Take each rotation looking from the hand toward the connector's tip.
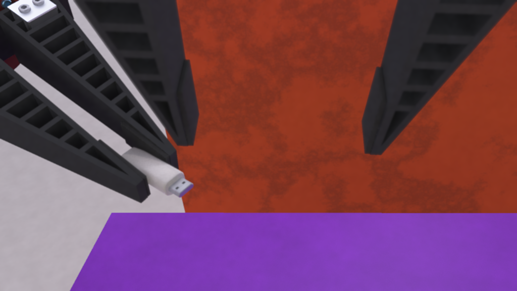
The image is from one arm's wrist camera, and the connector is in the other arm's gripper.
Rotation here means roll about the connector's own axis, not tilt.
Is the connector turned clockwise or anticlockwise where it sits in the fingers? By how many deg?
anticlockwise, 5°
